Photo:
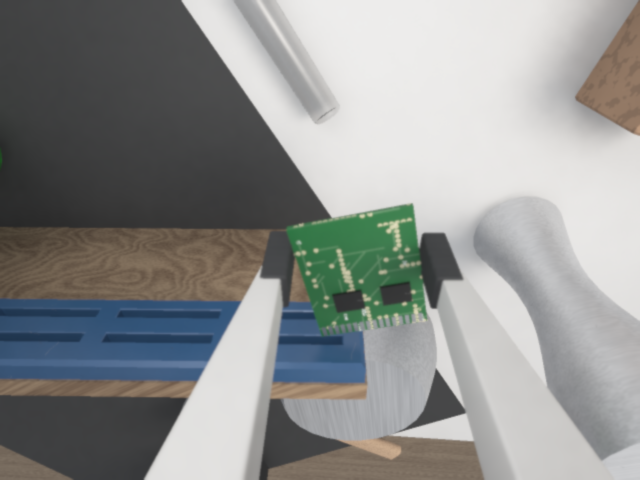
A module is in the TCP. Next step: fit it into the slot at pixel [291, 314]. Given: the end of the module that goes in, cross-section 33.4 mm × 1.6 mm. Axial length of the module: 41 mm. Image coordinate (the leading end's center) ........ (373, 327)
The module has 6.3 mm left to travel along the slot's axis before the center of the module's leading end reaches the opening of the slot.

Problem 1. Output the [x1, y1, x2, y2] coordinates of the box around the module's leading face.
[321, 317, 427, 336]
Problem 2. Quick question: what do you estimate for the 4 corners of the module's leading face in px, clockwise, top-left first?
(322, 333), (426, 317), (427, 321), (321, 336)
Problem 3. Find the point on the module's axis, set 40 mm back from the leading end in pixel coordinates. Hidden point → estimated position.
(349, 219)
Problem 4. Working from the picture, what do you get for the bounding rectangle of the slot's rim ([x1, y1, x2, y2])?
[239, 310, 342, 319]
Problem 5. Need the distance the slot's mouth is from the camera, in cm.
13.9 cm
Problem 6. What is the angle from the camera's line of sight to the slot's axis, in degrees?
44°
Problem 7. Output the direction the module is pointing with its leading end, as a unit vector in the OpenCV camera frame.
[0.22, 0.81, 0.54]
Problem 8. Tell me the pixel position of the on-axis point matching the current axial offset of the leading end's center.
(290, 301)
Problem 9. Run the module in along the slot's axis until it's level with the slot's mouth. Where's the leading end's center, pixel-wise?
(372, 340)
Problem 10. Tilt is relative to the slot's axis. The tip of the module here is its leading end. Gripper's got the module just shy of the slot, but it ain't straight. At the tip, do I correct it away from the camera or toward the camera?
Away
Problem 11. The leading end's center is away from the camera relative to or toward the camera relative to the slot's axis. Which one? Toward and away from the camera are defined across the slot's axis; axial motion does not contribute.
Toward
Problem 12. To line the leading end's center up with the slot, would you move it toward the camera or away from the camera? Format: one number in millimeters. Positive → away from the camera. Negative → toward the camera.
+11.0
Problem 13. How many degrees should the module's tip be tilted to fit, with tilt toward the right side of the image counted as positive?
-13°
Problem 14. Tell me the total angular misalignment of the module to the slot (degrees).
13°
